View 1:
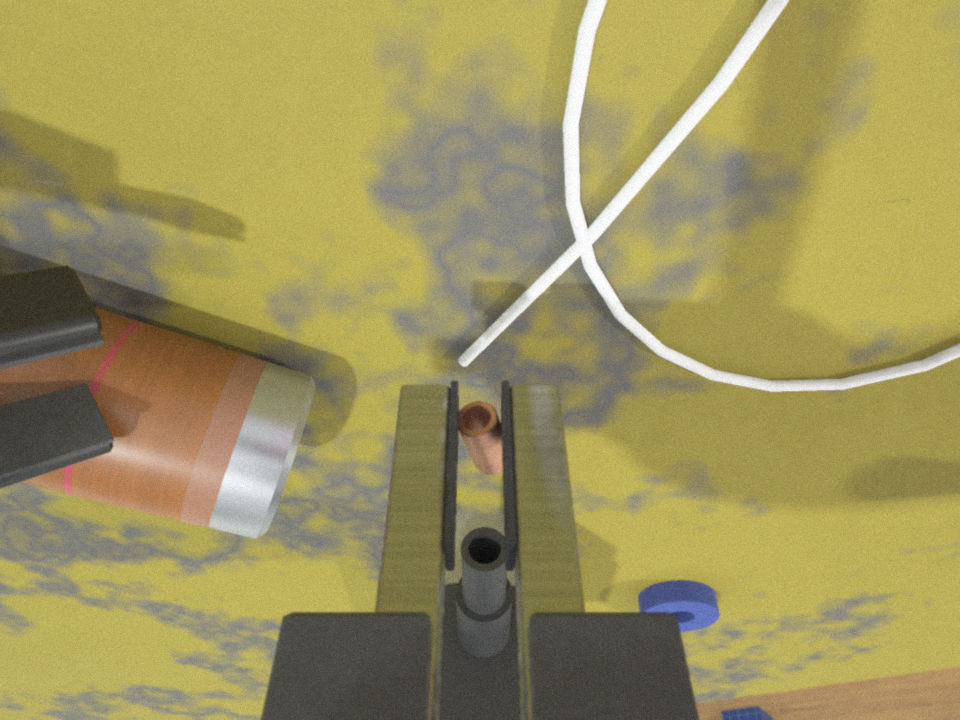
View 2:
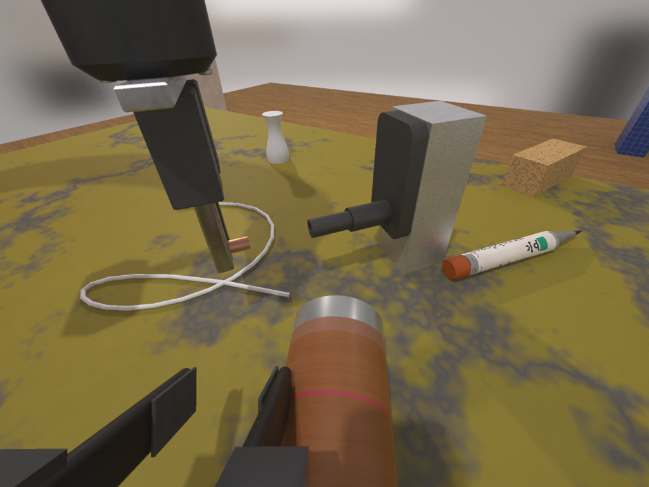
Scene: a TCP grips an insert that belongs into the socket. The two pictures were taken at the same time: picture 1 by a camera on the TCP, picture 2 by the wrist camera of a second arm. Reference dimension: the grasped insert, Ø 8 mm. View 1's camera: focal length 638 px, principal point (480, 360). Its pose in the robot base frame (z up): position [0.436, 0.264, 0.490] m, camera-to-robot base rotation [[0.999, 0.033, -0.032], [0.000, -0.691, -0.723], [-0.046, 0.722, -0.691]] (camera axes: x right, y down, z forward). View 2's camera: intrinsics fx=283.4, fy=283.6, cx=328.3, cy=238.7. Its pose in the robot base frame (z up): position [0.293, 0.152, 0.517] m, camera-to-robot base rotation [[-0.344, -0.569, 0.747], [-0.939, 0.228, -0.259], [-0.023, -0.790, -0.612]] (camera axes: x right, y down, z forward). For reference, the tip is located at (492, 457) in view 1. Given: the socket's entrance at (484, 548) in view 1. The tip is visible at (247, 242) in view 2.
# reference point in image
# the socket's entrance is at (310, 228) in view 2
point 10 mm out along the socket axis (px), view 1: (484, 528)
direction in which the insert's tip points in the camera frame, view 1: [0.21, 0.59, 0.78]
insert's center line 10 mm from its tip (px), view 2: (231, 246)
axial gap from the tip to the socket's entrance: 0.0385 m
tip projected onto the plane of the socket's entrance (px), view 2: (309, 228)
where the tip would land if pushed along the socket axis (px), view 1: (490, 546)

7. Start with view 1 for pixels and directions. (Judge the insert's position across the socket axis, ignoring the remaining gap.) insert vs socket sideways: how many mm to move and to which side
1.4 mm, left

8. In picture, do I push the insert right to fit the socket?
No

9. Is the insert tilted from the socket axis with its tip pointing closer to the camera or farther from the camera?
farther

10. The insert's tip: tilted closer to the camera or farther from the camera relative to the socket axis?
farther

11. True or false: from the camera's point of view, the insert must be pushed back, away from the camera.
False

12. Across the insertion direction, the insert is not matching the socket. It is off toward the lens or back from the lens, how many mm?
Back from the lens, 0.7 mm.

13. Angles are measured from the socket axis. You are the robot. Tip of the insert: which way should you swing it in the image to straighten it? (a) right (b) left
b

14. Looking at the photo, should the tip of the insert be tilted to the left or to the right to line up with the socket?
To the left.
